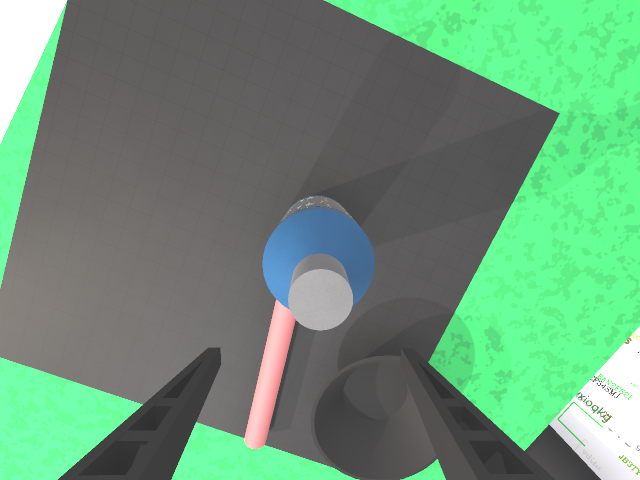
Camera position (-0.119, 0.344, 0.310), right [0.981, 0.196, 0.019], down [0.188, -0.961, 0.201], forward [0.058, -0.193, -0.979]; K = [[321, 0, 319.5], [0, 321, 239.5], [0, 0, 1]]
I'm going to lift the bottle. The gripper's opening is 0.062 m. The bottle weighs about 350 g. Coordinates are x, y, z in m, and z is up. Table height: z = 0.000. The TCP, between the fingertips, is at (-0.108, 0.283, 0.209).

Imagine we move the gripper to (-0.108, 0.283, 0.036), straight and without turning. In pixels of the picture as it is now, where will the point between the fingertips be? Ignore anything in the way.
(312, 245)

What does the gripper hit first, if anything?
The bottle
